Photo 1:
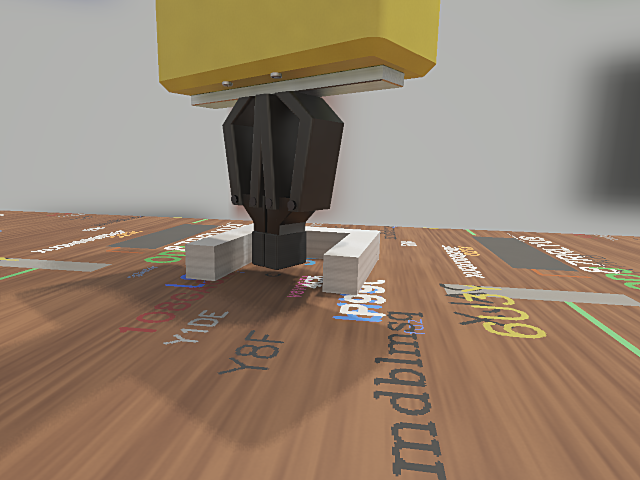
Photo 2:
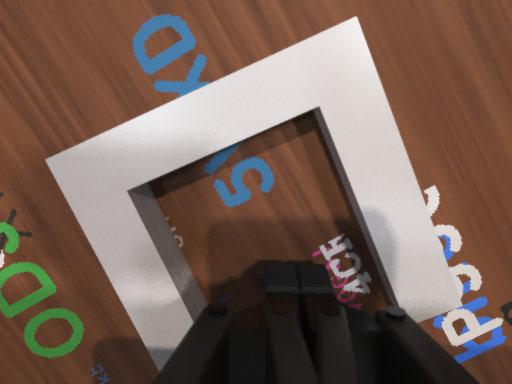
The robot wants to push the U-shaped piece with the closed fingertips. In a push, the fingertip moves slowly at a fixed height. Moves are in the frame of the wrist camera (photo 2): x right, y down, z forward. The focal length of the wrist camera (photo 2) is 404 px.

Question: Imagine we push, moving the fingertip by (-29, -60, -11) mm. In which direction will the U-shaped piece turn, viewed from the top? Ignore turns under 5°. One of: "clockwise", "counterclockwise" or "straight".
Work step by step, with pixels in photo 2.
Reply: The push goes from (294, 297) to (199, 103).
In photo 2, it goes mostly up.
The center of mass is at (248, 199).
The push's line passes through the center of mass.
Pushing up, through the center of mass, slides it with almost no turn.
Answer: straight
